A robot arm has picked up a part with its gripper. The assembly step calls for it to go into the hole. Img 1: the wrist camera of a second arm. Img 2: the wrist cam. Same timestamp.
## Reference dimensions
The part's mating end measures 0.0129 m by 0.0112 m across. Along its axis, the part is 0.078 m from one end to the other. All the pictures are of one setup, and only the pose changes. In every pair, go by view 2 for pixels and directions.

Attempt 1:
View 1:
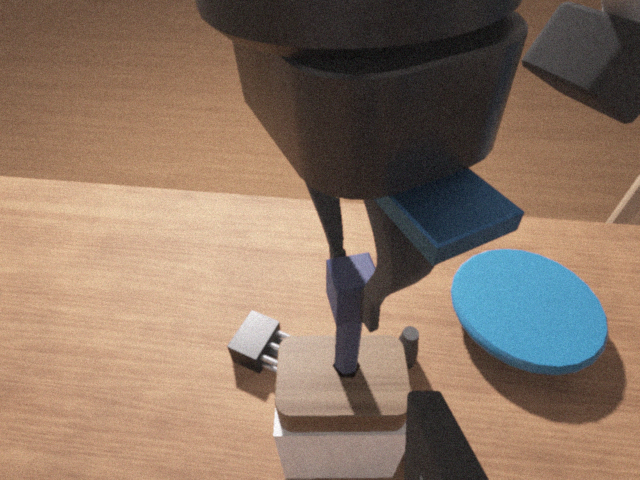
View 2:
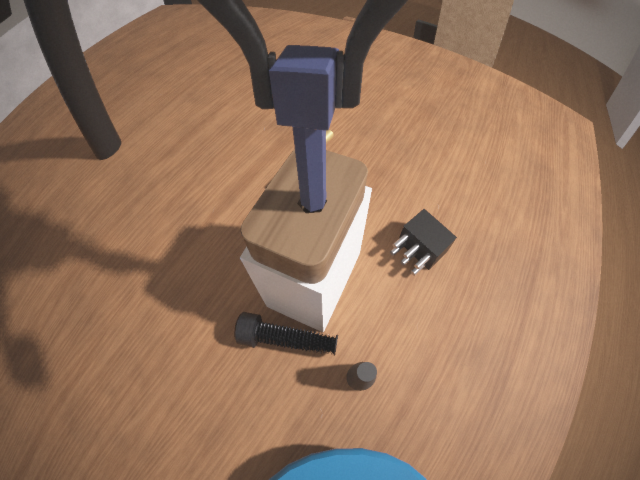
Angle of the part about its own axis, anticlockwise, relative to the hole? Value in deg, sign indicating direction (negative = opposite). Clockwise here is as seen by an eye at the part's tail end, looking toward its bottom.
+12

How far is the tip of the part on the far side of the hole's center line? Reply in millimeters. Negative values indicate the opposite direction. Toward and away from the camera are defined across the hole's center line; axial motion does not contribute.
-0.3

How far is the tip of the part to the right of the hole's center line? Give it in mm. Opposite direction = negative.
+0.8

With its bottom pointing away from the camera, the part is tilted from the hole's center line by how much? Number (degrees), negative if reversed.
0

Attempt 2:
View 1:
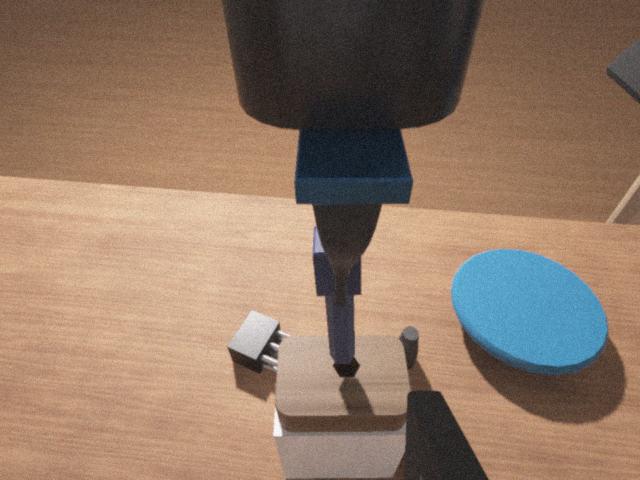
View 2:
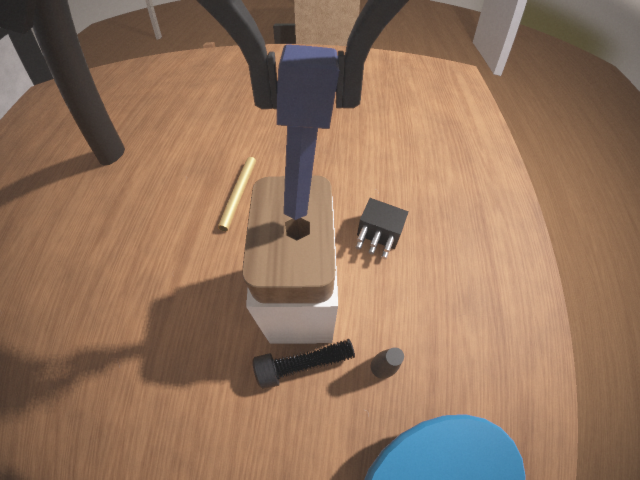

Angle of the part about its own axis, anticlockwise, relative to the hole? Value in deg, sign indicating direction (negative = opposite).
-1

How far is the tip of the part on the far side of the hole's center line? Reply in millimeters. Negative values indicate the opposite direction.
+2.5

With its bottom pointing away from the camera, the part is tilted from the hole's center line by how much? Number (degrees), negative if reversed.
-3

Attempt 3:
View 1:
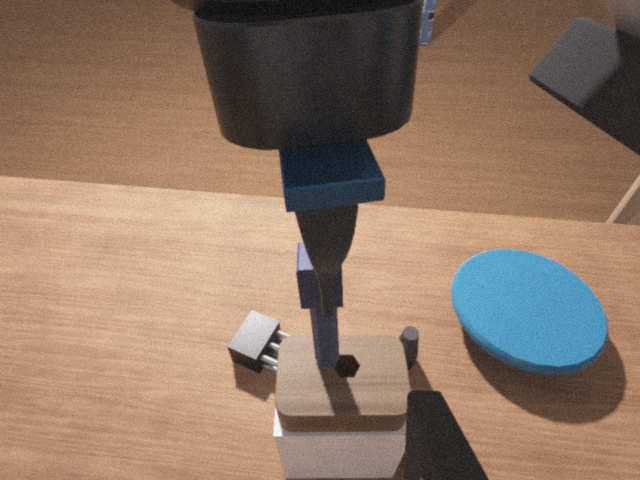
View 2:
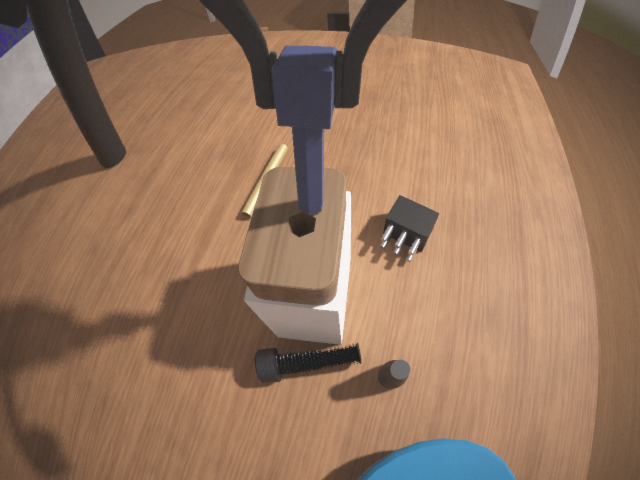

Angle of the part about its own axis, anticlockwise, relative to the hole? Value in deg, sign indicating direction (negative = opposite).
0

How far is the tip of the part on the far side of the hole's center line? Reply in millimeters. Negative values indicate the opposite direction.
+8.5

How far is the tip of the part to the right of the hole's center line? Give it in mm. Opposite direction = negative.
+6.2

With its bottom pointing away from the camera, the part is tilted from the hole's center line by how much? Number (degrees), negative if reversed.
-1

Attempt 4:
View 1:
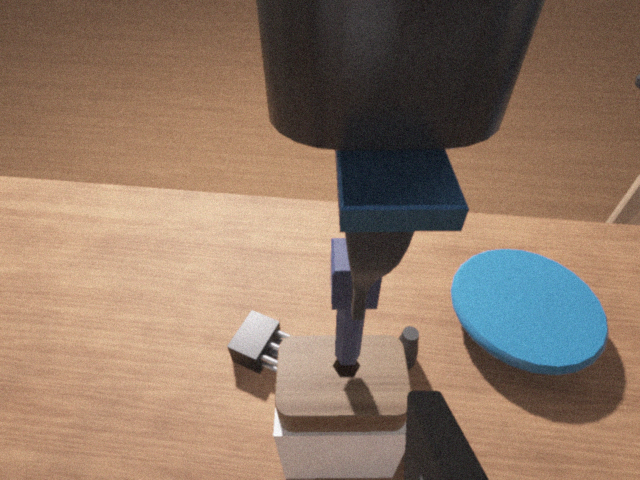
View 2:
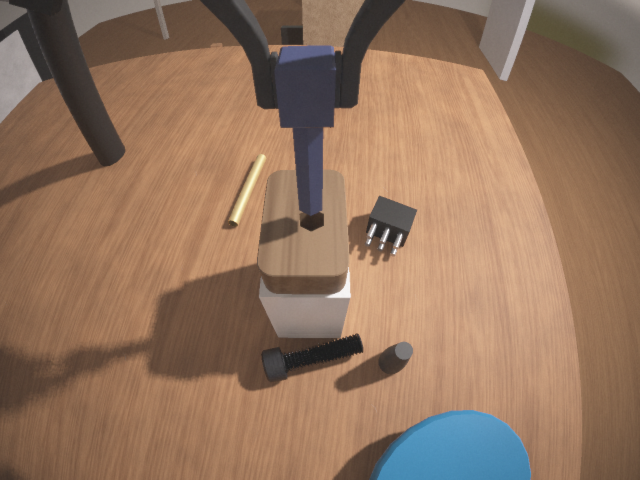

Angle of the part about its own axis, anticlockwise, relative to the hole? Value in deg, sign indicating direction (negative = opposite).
0

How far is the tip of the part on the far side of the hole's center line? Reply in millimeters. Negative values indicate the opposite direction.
0.0

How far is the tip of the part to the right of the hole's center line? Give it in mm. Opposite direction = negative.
0.0

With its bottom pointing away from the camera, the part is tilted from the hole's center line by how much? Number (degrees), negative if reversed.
0
